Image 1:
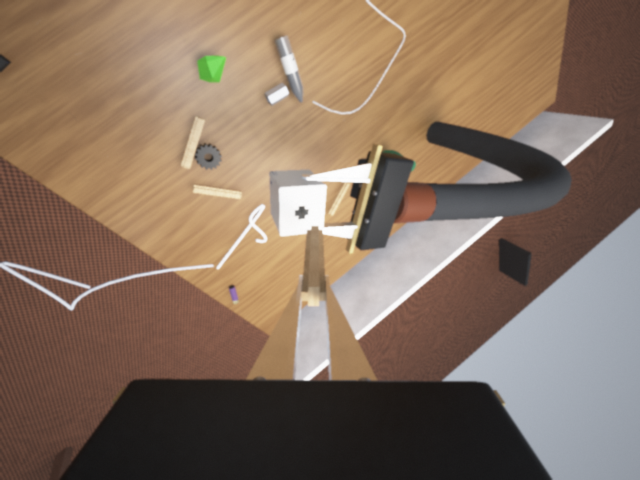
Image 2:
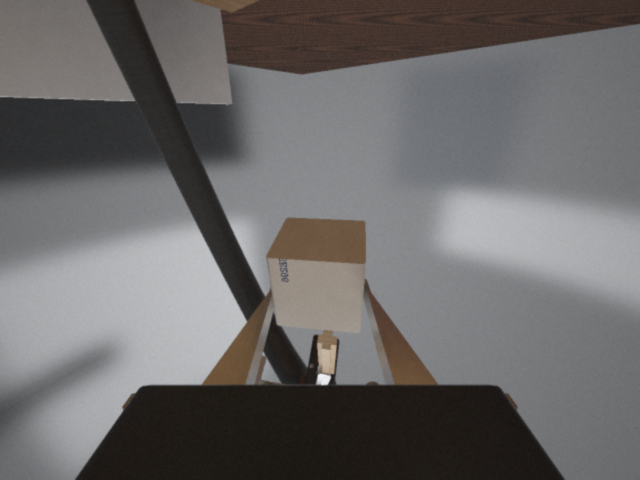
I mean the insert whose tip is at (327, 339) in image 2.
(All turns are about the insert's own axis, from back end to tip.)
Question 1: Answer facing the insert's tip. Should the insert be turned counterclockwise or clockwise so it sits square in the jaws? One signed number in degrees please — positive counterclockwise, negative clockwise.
0
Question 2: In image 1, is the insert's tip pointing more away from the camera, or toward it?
away
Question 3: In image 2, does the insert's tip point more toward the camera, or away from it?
toward
